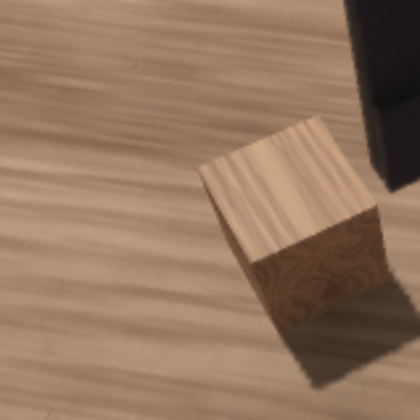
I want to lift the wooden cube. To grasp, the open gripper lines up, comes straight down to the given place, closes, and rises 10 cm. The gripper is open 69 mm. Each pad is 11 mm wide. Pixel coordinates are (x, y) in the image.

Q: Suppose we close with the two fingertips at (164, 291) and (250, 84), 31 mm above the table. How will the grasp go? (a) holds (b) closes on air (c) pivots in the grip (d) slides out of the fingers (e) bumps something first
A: d
